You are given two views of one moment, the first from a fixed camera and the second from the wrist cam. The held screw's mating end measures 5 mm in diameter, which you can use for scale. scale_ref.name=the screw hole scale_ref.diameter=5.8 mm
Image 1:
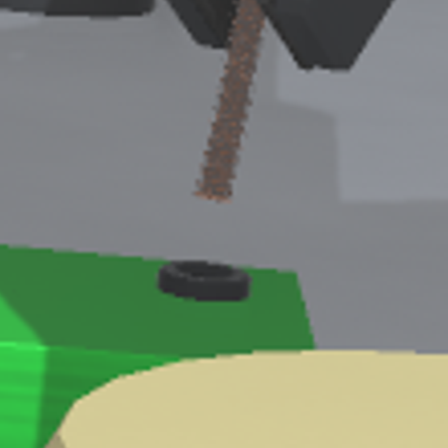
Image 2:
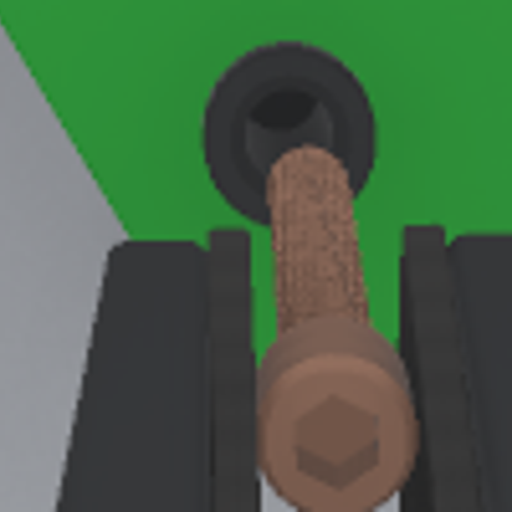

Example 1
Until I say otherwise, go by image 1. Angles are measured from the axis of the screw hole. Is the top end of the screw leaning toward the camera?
No
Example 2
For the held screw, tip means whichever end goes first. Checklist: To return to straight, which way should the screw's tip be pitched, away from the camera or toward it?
The tip should be pitched 8° away from the camera.
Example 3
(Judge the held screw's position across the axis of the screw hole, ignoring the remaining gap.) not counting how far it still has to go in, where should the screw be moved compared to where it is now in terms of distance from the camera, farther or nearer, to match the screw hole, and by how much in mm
nearer, 1.3 mm
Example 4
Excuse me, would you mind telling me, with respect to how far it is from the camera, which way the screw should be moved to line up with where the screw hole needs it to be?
Nearer the camera
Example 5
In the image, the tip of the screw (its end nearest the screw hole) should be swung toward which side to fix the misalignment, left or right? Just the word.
right
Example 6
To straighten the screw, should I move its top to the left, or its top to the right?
Top to the left
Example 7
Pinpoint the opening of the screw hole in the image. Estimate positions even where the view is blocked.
(205, 270)
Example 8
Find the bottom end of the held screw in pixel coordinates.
(212, 198)
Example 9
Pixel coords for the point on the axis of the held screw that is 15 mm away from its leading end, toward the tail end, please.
(238, 76)
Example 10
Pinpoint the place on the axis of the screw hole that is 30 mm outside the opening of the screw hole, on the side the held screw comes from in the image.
(234, 25)
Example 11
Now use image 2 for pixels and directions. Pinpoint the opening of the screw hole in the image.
(290, 139)
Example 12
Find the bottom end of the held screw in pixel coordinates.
(308, 185)
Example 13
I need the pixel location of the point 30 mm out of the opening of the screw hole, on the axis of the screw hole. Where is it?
(313, 253)
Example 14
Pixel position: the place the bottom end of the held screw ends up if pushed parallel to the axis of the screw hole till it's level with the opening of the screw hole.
(302, 157)
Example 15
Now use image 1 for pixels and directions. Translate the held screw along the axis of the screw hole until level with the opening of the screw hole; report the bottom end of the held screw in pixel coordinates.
(204, 268)
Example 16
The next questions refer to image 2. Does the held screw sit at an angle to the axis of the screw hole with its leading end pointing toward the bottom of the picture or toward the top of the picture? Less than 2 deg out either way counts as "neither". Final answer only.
up
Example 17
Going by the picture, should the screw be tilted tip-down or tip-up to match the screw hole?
tip-down
